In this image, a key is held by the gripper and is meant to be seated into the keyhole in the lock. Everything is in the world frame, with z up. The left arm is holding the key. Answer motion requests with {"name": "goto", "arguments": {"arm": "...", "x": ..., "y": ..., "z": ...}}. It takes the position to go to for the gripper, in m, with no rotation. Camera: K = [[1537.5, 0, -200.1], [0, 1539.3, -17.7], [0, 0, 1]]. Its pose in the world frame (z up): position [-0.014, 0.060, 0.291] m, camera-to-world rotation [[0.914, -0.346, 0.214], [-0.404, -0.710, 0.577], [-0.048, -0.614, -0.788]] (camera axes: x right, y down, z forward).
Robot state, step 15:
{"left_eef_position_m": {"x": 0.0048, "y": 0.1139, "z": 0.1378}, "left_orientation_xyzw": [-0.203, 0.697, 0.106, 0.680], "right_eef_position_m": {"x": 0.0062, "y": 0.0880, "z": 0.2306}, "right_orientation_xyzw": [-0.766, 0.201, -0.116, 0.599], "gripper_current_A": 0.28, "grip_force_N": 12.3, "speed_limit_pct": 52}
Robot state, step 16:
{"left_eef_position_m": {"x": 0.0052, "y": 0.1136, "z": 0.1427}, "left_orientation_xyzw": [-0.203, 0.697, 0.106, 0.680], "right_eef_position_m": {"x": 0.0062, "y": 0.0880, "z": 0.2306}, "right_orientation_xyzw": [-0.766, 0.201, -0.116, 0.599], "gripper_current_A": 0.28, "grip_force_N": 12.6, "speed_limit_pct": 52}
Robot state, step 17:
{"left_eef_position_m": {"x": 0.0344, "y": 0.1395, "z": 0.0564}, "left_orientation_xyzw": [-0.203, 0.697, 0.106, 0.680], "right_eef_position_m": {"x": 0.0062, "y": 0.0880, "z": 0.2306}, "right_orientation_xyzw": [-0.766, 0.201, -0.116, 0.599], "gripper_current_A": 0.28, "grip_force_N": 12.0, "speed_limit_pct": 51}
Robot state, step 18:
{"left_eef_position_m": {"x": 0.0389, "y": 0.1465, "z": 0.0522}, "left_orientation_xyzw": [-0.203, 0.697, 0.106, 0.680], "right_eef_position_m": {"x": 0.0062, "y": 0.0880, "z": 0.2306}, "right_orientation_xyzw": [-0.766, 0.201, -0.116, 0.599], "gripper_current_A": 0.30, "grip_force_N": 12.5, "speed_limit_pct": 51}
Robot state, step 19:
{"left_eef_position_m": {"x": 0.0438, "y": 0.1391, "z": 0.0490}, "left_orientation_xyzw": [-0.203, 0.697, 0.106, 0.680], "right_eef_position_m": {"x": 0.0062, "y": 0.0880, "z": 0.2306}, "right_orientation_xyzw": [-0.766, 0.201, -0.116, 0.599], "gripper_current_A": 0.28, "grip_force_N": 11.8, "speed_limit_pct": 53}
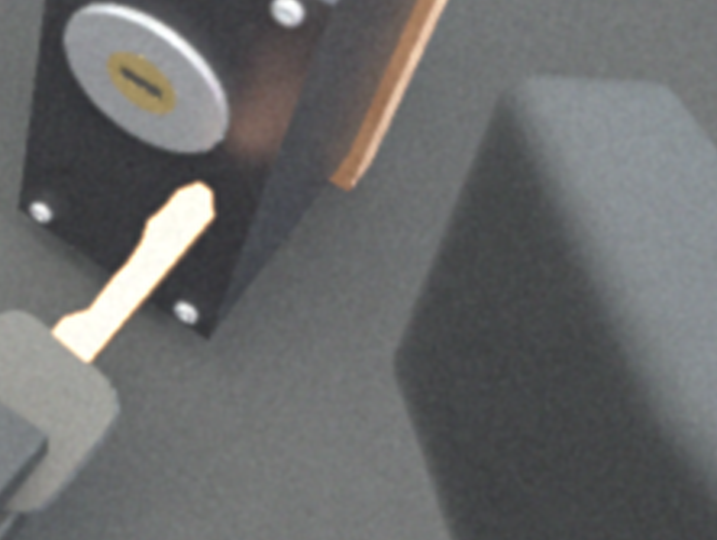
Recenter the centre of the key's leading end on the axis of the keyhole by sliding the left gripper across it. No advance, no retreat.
{"name": "goto", "arguments": {"arm": "left", "x": 0.0367, "y": 0.1544, "z": 0.0602}}
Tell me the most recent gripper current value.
0.28 A
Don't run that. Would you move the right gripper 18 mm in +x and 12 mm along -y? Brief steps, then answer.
Now at {"x": 0.0062, "y": 0.0880, "z": 0.2306}
Move by {"x": 0.0180, "y": -0.0120, "z": 0.0000}
x: 0.0062 + 0.0180 = 0.0242
y: 0.0880 - 0.0120 = 0.0760
z: 0.2306 + 0.0000 = 0.2306
So: {"name": "goto", "arguments": {"arm": "right", "x": 0.0242, "y": 0.0760, "z": 0.2306}}
